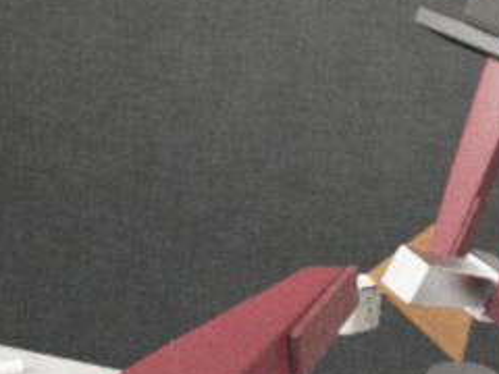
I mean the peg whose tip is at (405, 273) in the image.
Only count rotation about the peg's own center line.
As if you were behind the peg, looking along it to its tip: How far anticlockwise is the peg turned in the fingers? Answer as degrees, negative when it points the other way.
5
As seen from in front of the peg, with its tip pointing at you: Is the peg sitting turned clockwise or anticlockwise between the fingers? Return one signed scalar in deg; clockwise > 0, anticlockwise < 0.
5
